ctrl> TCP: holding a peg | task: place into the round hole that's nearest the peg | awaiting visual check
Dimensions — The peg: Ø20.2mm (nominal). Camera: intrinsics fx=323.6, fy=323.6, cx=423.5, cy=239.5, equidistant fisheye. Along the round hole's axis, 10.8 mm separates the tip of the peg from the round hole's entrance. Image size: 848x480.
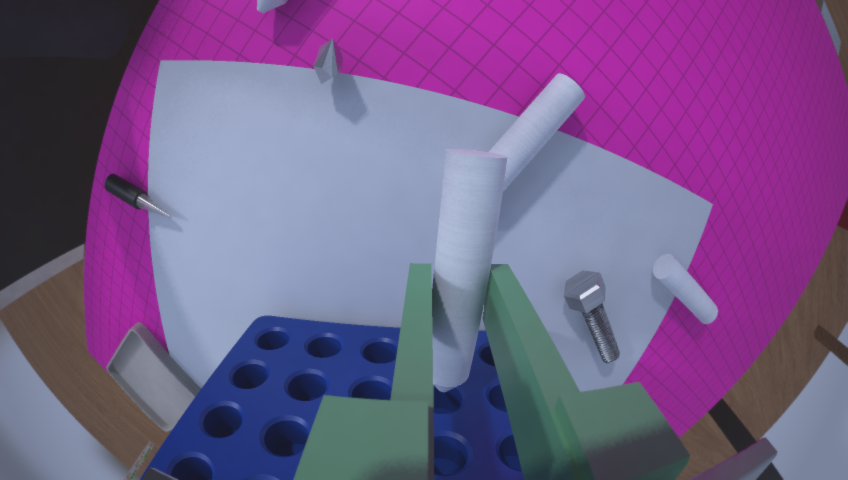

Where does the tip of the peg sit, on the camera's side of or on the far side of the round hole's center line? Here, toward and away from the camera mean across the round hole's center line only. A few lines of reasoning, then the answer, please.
Tip at [443, 388], round hole at [441, 395]
Gap along the axis ≈ 10.8 mm
Pushed straight in, it lands at [441, 403]
Its miss has a component of 7.8 px towards the camera
Scale that way ≈ 1.45 px/mm
Offset = 7.8 / 1.45 = 5.4 mm
Answer: Camera's side
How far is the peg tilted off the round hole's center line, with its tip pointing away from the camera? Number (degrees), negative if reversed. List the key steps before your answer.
If it were straight, the peg would be seen about 45° from end-on
It's seen about 43° from end-on
Its tail end leans 45 - 43 = 2° towards the camera, so its tip points away from the camera
Answer: +2
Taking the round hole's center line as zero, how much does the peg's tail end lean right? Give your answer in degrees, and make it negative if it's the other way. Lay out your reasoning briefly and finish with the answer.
Tip at [443, 388]
50 mm back along its center line: [457, 299]
If it were straight, that would be at [453, 296]
The difference has a component of 4.9 px right
At about 2.62 px/mm, that's 4.9 / 2.62 = 1.9 mm
Its tail end leans asin(1.9 / 50) = 2° that way, so its tip points left
Answer: +2
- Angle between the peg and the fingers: 86°
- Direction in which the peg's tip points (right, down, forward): [-0.08, 0.93, 0.36]
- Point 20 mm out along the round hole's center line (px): [444, 366]
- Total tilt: 3°
